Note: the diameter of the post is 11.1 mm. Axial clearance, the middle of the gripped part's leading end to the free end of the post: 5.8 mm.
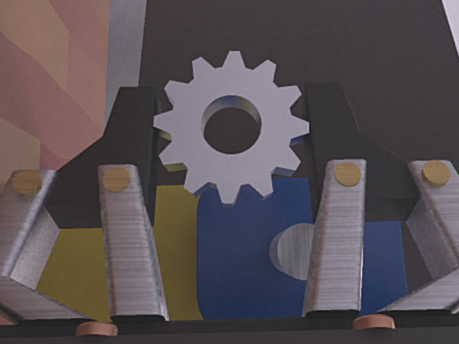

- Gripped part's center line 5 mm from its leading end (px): (231, 129)
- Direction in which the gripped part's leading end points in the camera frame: [0.00, 0.27, 0.96]
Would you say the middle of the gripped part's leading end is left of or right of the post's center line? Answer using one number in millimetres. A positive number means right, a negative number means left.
-14.7
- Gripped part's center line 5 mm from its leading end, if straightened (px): (230, 129)
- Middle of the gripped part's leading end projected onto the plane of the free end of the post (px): (232, 139)
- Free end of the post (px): (304, 251)
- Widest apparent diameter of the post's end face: 57 px
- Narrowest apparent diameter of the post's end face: 54 px
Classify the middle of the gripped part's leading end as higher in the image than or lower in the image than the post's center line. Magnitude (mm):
Higher, 22.8 mm
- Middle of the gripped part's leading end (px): (231, 134)
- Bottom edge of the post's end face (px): (305, 280)
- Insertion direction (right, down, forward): [0.02, 0.28, 0.96]
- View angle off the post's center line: 6°
